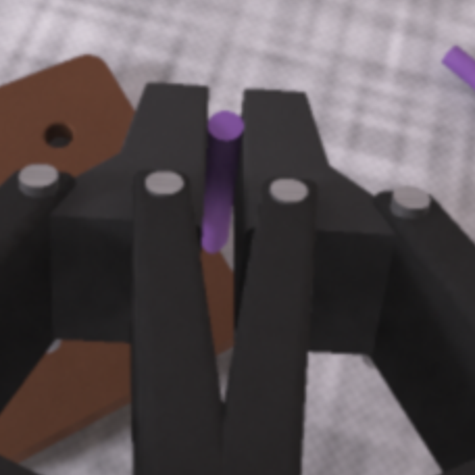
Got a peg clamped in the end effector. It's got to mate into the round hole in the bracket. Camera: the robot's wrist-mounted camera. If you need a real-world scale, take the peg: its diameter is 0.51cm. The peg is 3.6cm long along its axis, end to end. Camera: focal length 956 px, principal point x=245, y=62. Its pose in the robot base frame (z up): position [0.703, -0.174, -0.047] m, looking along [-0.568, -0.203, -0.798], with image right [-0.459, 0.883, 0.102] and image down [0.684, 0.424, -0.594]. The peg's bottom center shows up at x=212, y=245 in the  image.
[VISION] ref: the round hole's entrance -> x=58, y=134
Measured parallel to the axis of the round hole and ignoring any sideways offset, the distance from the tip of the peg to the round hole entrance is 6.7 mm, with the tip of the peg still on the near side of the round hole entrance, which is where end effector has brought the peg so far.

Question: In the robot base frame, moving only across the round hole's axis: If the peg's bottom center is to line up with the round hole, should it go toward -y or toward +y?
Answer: -y
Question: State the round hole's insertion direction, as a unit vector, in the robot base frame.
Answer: [0.00, 0.00, -1.00]
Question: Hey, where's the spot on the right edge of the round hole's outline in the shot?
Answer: x=73, y=135
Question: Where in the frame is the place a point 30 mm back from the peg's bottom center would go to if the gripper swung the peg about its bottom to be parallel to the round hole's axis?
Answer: x=227, y=153
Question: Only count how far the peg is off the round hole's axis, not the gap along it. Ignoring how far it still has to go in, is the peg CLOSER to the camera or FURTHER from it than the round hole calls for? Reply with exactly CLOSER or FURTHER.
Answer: CLOSER
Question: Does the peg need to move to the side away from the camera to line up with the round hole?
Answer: Yes
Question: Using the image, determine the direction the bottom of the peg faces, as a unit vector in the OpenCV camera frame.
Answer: [-0.08, 0.62, 0.78]
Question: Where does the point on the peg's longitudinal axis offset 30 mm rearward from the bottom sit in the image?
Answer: x=223, y=148
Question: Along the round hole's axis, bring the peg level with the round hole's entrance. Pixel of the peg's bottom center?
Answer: x=209, y=261
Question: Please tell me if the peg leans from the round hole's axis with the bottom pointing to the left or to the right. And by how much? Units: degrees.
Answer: right, 1.2°
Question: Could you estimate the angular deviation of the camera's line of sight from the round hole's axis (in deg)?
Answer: 32.4°
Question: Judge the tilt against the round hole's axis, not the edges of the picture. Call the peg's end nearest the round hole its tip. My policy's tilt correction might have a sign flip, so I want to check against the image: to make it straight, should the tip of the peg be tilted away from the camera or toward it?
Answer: The tip should be tilted away from the camera.
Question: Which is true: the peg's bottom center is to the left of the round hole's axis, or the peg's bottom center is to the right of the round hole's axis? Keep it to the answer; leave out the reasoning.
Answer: right
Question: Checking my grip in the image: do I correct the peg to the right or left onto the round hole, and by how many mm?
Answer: Left, 27.5 mm
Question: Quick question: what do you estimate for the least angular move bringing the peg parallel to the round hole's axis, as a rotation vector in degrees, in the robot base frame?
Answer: [-2, 1, 0]
